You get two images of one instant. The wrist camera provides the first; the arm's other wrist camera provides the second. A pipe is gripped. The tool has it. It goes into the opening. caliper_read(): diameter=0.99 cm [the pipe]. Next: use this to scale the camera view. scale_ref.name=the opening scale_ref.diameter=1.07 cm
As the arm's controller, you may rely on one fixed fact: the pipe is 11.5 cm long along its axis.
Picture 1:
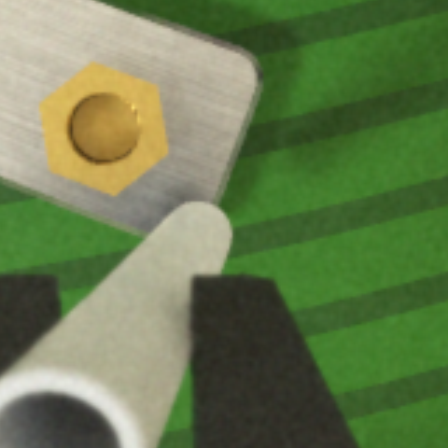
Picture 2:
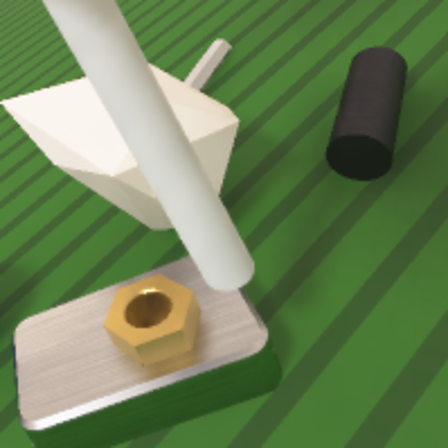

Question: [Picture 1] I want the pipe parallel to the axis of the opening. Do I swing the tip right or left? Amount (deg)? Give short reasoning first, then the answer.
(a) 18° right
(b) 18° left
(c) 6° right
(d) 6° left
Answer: Tip at [197, 234]
50 mm back along its center line: [165, 285]
If it were straight, that would be at [218, 284]
The difference has a component of 52.9 px left
At about 9.68 px/mm, that's 52.9 / 9.68 = 5.5 mm
Its rear end leans asin(5.5 / 50) = 6° that way, so its tip points right
=> d
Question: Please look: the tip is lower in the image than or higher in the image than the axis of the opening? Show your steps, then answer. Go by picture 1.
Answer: Tip at [197, 234], opening at [103, 128]
Gap along the axis ≈ 10.3 mm
Pushed straight in, it lands at [194, 228]
Its miss has a component of 99.6 px down in the image
Scale that way ≈ 6.42 px/mm
Offset = 99.6 / 6.42 = 15.5 mm
=> Lower
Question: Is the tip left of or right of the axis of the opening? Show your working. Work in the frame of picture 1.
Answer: Tip at [197, 234], opening at [103, 128]
Gap along the axis ≈ 10.3 mm
Pushed straight in, it lands at [194, 228]
Its miss has a component of 90.9 px right
Scale that way ≈ 6.61 px/mm
Offset = 90.9 / 6.61 = 13.8 mm
=> Right
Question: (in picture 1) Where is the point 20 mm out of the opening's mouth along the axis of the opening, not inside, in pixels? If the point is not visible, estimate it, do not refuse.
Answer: [98, 131]
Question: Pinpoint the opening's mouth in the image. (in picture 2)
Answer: [147, 308]
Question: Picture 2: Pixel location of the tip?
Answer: [229, 270]
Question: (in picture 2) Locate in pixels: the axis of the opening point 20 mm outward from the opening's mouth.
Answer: [115, 239]
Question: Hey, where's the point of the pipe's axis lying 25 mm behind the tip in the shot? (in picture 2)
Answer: [177, 178]
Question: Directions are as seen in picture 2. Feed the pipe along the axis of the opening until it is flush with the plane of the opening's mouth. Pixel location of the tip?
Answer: [243, 308]
